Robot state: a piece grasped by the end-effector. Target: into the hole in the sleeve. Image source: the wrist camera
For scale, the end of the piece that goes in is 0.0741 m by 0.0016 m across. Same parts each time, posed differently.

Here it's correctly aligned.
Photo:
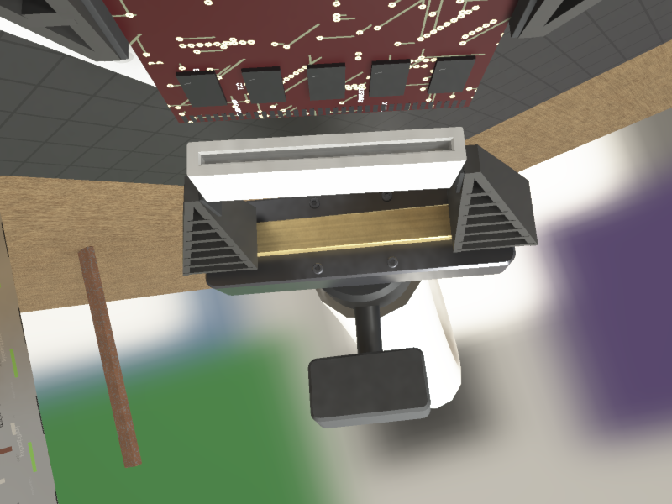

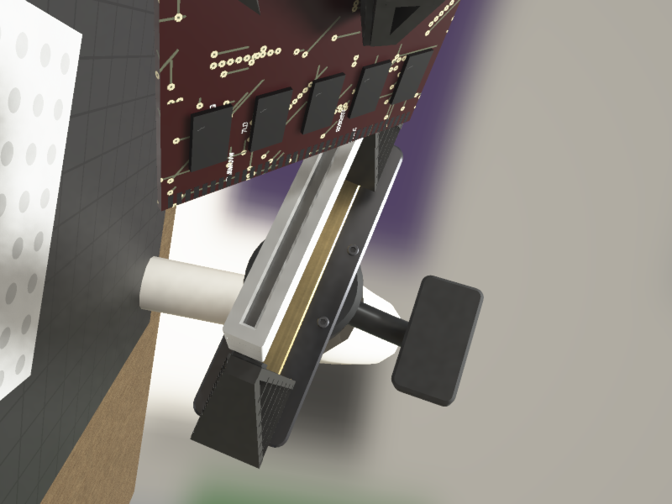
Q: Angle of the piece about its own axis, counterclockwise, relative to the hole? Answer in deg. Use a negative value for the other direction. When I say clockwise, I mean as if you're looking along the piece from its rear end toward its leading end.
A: -33
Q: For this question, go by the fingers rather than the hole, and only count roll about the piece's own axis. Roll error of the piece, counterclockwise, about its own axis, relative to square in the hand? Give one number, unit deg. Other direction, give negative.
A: 35
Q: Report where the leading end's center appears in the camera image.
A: (301, 158)
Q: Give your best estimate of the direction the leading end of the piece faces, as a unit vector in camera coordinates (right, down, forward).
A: [-0.23, 0.60, 0.77]

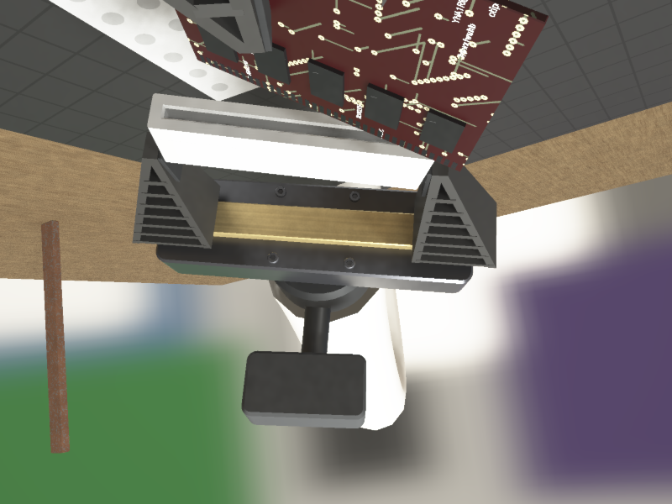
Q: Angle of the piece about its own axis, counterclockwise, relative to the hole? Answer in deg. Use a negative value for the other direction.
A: -20
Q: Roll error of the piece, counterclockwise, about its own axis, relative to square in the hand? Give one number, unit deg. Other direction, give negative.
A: -28
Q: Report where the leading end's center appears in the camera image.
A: (326, 112)
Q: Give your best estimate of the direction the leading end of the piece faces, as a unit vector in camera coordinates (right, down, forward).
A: [0.01, 0.22, 0.98]

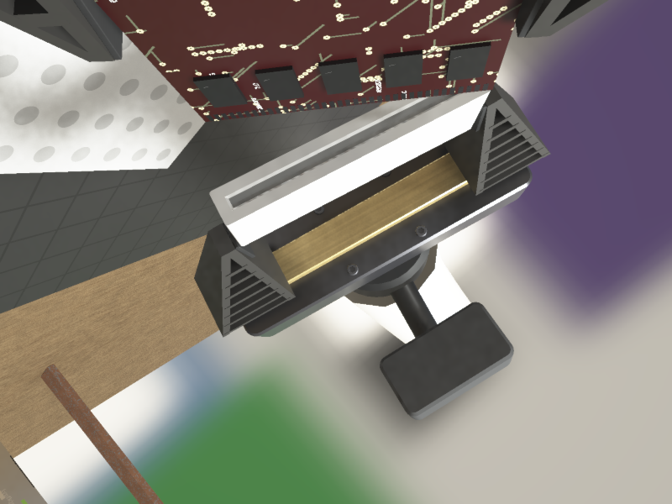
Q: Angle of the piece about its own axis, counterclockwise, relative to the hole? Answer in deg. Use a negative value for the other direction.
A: -25
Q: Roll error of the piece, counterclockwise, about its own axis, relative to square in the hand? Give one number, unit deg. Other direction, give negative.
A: 0
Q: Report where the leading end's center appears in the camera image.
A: (344, 103)
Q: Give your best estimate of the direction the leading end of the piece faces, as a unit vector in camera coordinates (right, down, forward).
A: [0.12, 0.16, 0.98]

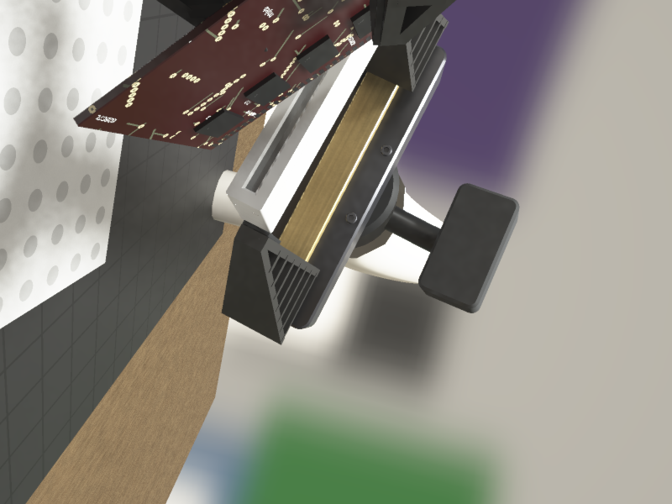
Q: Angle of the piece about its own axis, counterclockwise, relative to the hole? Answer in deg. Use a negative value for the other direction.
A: -32
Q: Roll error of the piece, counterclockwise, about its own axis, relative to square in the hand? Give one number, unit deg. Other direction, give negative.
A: 29
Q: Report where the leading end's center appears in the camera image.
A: (324, 68)
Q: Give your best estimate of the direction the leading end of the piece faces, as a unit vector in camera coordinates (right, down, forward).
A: [0.15, -0.11, 0.98]

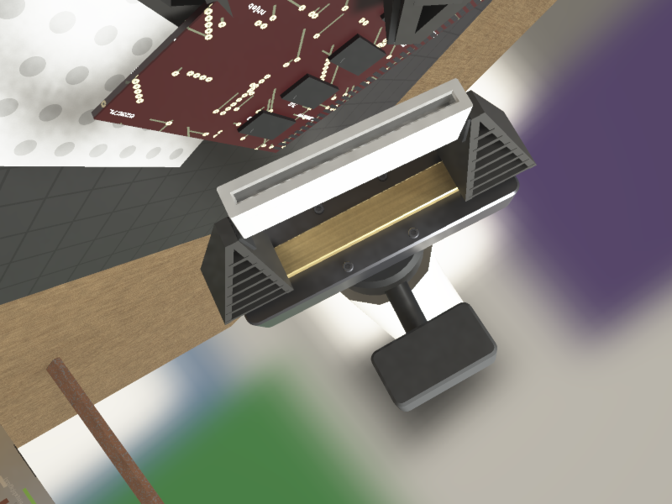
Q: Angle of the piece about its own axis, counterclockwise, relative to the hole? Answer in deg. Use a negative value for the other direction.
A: -2
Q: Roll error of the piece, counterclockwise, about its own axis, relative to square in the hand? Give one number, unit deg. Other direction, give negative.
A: 25
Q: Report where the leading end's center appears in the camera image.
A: (382, 71)
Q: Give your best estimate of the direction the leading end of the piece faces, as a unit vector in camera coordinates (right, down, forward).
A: [0.48, -0.05, 0.88]

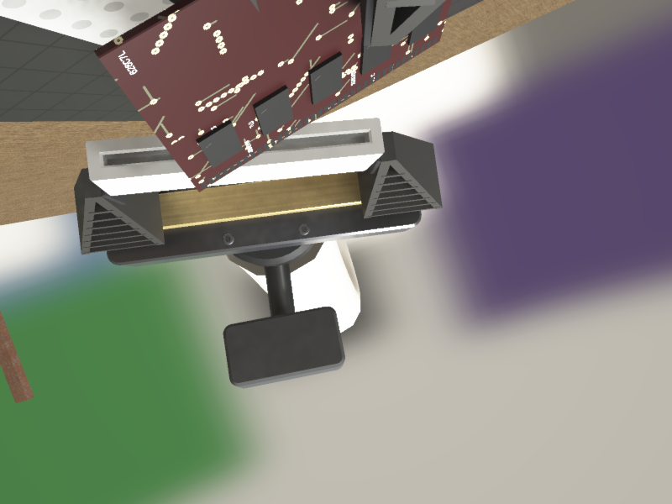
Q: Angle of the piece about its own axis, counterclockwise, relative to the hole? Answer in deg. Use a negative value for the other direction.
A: 26
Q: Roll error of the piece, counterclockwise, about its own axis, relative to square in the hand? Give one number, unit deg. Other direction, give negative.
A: 31
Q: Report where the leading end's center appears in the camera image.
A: (321, 112)
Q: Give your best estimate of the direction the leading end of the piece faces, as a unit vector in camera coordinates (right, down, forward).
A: [0.01, 0.22, 0.98]

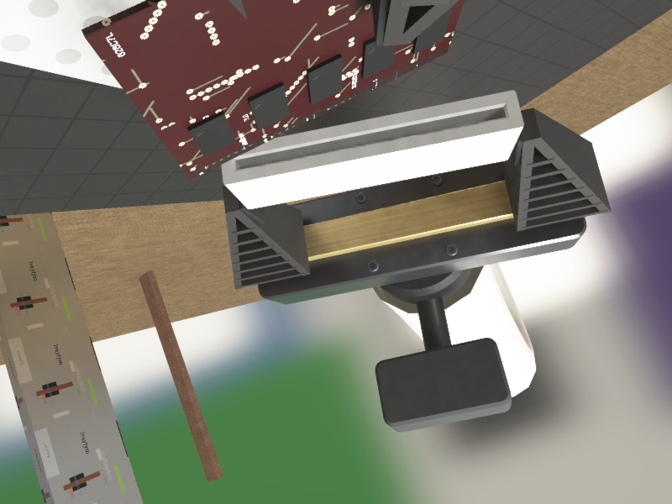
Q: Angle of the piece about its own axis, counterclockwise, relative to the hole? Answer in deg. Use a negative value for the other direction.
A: 19
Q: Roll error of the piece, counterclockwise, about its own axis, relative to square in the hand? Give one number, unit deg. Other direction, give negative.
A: 25
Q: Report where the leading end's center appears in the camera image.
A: (320, 112)
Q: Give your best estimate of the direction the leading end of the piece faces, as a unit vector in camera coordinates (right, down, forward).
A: [0.01, 0.22, 0.98]
